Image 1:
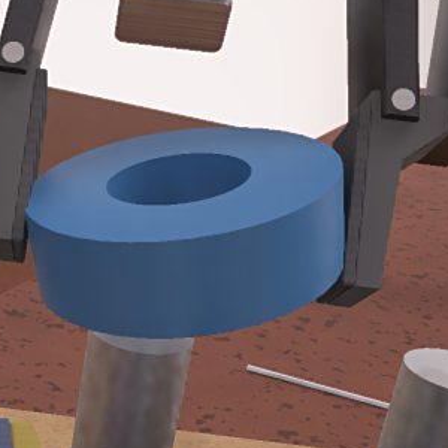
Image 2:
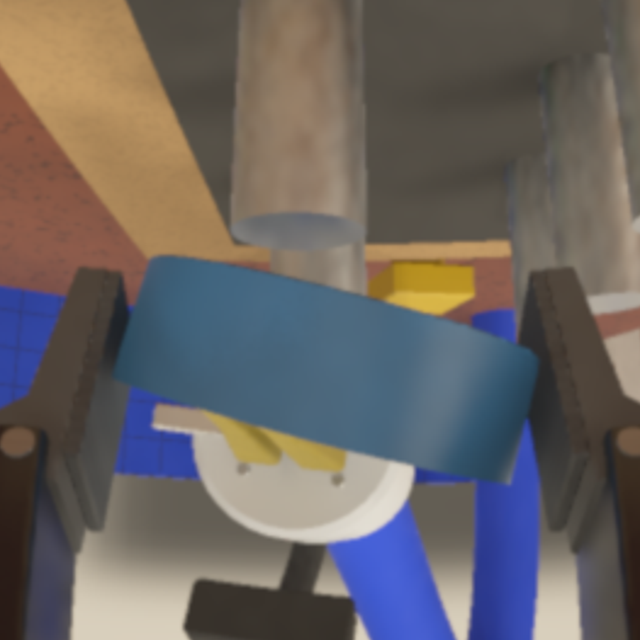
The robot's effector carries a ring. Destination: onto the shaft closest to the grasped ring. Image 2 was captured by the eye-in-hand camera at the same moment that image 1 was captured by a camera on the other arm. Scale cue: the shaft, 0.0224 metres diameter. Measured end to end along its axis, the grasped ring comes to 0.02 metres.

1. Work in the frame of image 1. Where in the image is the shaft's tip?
(141, 331)
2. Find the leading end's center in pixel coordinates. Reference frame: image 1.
(186, 266)
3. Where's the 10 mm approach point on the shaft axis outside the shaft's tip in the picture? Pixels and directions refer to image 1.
(149, 288)
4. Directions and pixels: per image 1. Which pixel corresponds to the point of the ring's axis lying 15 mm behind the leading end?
(179, 199)
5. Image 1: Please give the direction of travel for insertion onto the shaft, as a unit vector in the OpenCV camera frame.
[-0.10, 0.90, 0.41]
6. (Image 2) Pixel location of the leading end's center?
(342, 317)
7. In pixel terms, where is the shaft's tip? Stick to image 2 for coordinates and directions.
(298, 232)
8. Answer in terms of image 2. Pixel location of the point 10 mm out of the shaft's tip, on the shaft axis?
(297, 291)
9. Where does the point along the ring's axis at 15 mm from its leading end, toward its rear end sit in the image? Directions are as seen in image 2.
(317, 407)
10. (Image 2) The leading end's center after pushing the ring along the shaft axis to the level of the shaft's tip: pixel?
(341, 227)
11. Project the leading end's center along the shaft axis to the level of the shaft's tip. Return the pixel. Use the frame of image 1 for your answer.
(174, 331)
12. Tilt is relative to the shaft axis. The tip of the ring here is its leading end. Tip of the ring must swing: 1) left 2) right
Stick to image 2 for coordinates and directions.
1
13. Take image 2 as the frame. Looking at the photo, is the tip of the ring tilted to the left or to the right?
To the right.
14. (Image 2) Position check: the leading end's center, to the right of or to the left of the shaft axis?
Right
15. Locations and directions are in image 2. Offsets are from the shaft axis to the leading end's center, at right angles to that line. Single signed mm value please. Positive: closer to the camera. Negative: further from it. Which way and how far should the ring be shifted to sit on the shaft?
-2.9
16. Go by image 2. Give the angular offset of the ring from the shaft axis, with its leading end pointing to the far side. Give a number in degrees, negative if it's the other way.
-5
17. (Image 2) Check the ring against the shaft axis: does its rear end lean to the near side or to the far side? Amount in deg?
Far side, 5°
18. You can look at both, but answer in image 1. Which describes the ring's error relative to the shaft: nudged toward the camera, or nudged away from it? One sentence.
It's nudged away from the camera.
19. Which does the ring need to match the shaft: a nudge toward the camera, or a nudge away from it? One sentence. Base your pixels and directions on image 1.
It needs a nudge toward the camera.
